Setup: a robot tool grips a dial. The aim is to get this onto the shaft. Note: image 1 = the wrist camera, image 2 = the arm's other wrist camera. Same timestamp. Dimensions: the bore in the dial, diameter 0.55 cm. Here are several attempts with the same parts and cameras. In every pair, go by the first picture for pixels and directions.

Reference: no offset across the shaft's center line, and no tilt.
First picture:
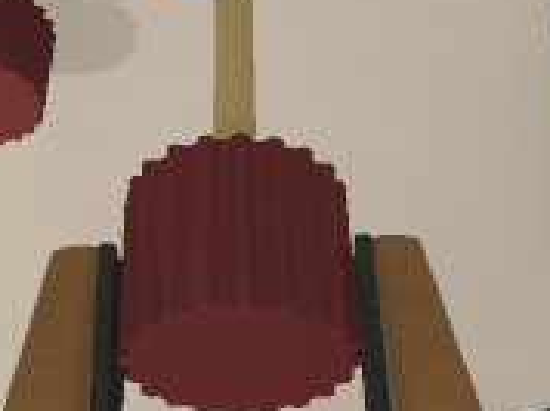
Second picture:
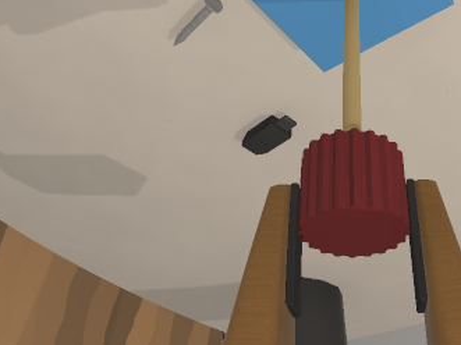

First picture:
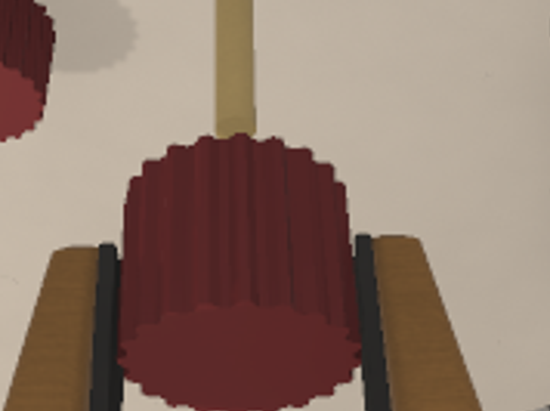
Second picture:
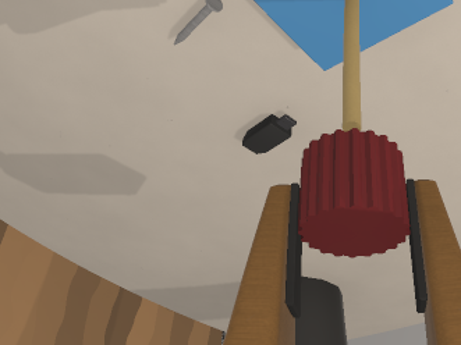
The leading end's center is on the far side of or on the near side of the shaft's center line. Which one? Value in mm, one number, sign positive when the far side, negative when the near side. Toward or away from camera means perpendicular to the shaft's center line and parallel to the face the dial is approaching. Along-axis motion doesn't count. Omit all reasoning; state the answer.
0.1
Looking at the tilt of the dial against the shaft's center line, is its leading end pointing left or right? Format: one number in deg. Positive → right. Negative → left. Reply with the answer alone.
0
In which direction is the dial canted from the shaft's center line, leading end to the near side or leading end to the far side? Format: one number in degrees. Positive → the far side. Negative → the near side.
0
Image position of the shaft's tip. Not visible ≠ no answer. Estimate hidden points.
[235, 130]
